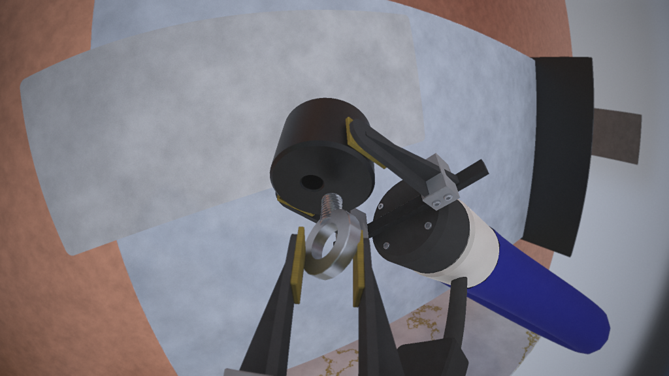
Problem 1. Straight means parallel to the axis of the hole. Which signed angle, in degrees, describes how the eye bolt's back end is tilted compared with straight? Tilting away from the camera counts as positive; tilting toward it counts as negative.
-5°

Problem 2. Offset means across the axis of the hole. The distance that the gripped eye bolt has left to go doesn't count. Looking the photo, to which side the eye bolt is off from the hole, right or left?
Right

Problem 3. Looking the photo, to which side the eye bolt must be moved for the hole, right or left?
Left
